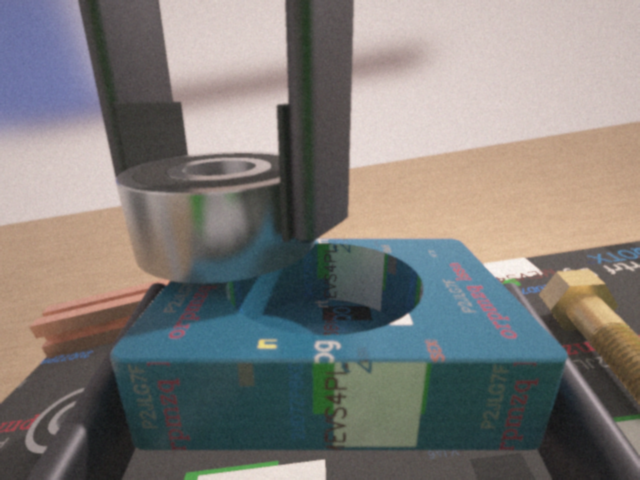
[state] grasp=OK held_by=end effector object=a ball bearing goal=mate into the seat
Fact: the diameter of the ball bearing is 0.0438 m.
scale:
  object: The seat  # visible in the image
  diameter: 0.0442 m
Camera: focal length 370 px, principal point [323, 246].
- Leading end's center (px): [229, 240]
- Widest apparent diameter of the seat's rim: 196 px
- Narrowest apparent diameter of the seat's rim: 92 px
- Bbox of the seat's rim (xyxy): [227, 243, 422, 334]
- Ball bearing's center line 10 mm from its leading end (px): [224, 202]
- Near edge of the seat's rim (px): [343, 334]
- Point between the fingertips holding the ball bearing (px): [229, 214]
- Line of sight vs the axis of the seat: 63°
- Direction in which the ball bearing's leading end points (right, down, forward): [0.02, 0.91, 0.41]
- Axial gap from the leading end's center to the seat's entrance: 0.51 cm
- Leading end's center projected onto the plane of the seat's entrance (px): [231, 258]
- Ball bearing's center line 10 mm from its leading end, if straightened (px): [225, 201]
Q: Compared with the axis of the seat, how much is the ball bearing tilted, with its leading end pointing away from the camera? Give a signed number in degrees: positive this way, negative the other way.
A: 2
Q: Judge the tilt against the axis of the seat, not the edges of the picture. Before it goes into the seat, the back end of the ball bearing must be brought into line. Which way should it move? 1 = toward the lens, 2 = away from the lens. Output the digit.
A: 2
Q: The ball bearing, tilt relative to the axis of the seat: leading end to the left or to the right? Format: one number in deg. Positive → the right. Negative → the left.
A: 1
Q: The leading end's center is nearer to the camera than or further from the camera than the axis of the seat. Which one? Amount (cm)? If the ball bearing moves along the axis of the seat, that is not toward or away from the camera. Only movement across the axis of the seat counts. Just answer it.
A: 1.44 cm further
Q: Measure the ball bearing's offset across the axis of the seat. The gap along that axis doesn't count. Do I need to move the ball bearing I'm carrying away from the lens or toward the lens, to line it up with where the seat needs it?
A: I need to move it toward the lens.
